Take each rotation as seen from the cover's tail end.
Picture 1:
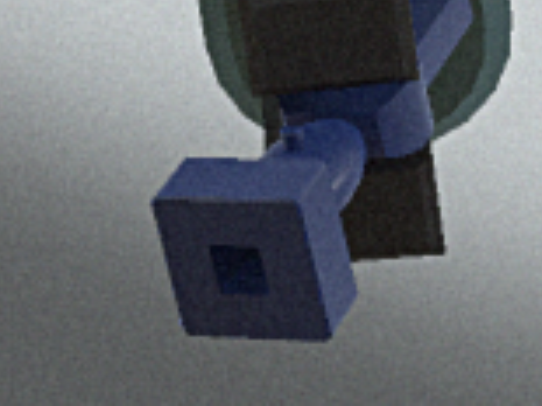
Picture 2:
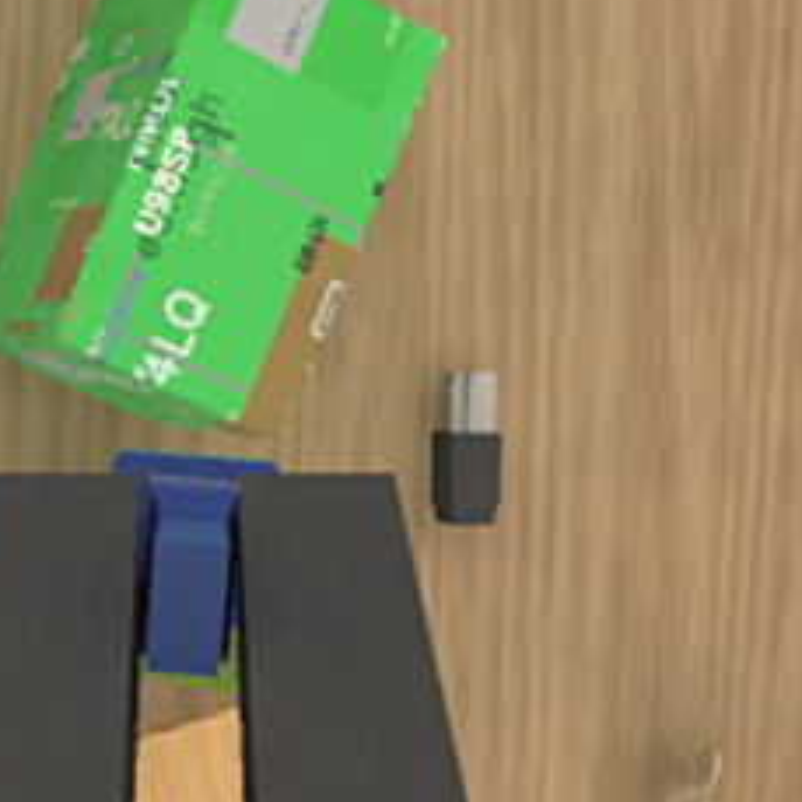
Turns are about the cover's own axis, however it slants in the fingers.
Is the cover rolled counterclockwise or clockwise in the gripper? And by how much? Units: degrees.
clockwise, 4°
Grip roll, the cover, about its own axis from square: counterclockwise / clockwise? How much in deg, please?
clockwise, 4°
